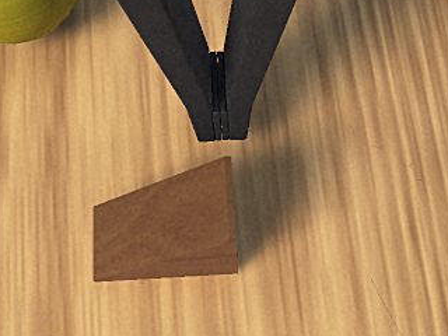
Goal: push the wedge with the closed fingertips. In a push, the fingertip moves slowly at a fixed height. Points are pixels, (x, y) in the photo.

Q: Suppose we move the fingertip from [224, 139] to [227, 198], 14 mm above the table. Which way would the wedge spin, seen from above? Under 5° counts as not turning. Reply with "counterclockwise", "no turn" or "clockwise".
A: clockwise
